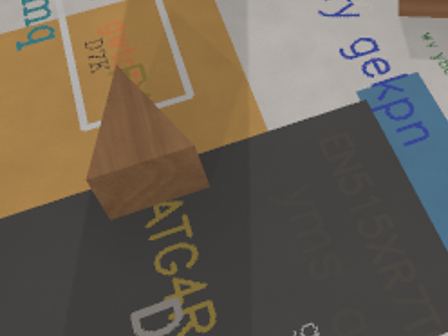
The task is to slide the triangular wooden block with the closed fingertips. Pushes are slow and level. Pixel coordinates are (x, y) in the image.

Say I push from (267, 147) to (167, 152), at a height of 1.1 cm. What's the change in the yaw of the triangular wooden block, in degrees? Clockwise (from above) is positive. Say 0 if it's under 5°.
10
